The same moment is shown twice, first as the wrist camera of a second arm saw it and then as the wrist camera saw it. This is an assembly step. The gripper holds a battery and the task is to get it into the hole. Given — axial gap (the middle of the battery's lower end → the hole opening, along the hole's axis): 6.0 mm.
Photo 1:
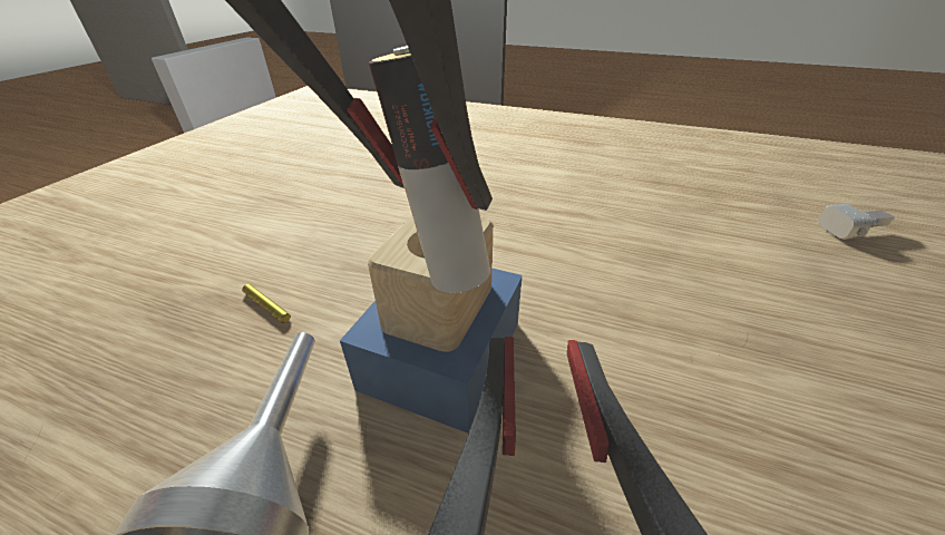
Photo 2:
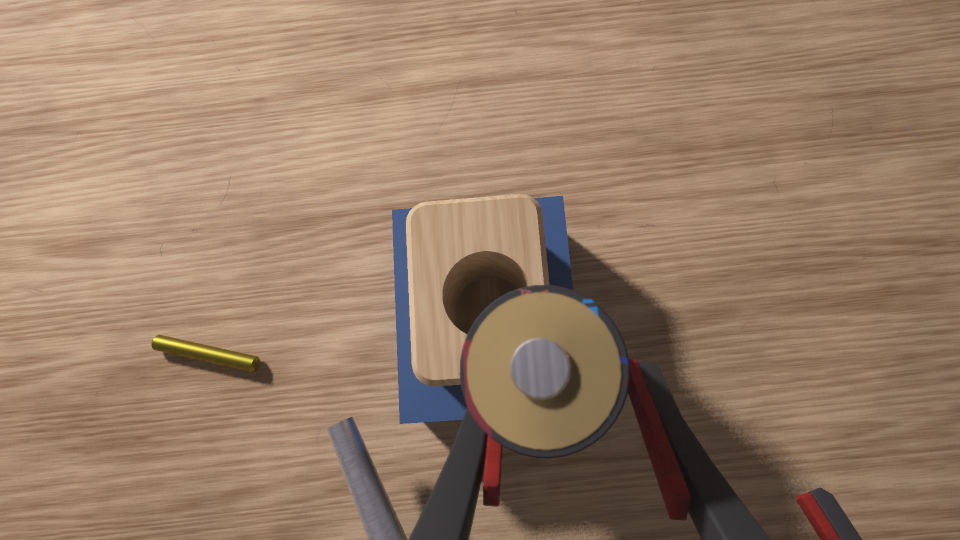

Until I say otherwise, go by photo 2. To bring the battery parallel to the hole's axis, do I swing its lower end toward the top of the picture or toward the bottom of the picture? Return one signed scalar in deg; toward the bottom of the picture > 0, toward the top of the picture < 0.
0
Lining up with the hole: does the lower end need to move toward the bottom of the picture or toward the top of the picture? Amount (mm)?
up, 21.6 mm
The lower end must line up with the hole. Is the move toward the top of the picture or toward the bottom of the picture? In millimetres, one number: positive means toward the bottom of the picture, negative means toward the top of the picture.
-21.6
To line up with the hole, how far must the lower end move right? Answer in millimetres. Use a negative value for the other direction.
-23.2
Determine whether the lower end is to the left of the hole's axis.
no
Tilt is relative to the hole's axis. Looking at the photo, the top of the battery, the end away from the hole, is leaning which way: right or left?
left
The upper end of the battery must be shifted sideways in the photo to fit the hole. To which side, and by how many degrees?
Right, 11°
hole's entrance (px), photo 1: [435, 242]
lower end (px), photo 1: [460, 275]
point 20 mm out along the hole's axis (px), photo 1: [432, 199]
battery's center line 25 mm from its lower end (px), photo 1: [445, 210]
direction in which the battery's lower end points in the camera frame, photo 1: [0.18, 0.82, 0.54]
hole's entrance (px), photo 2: [486, 294]
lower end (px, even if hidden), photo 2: [579, 376]
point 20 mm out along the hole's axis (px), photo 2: [482, 280]
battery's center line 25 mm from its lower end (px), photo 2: [571, 374]
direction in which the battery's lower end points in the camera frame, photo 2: [0.24, 0.20, 0.95]
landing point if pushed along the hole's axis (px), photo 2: [576, 376]
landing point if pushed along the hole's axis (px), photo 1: [461, 288]
